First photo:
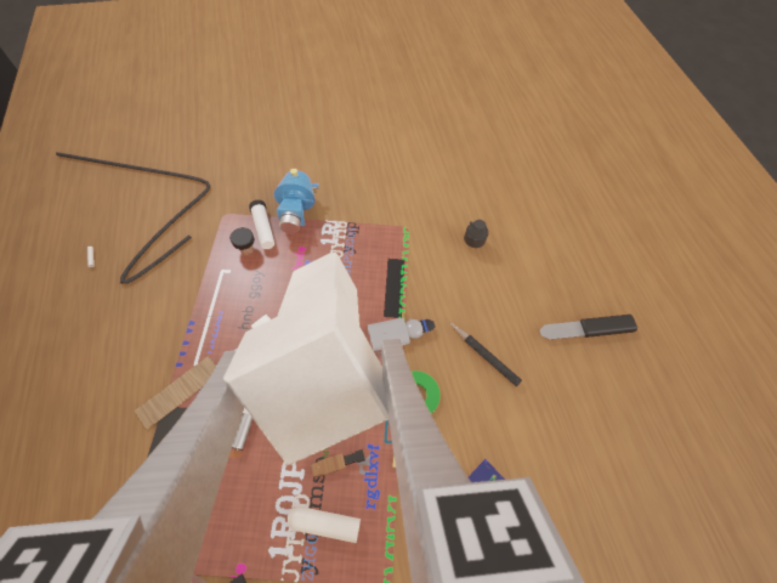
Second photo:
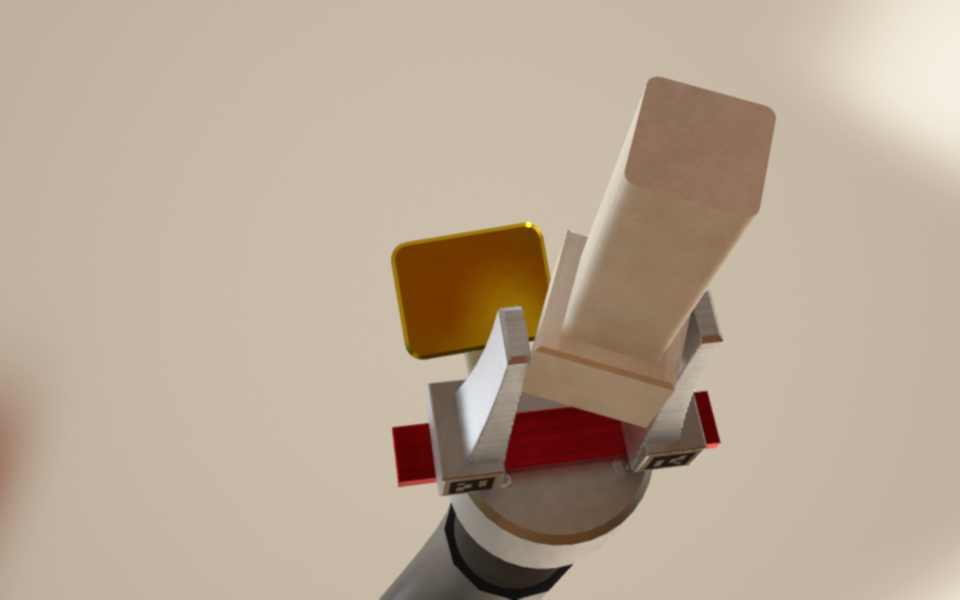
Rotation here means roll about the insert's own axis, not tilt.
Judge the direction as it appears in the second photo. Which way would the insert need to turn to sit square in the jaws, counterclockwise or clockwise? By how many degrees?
Counterclockwise, 24°
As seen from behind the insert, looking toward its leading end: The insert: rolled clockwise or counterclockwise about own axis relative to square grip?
Counterclockwise
